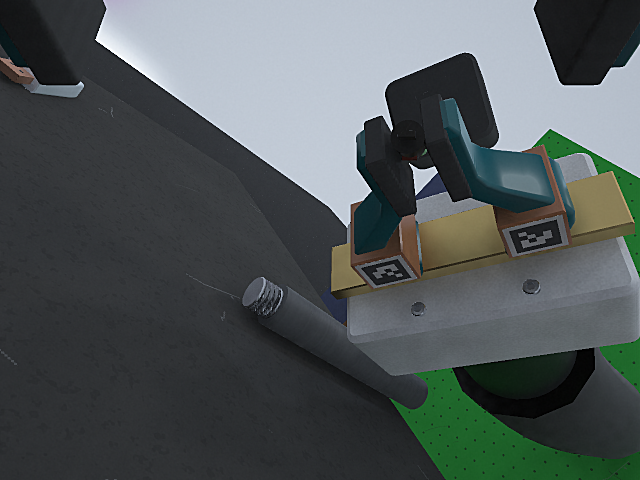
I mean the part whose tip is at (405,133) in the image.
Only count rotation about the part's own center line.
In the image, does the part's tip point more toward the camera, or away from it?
Toward
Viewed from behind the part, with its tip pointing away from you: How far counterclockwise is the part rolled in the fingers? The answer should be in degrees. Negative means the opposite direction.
18
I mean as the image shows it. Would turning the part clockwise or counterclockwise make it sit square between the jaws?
Counterclockwise
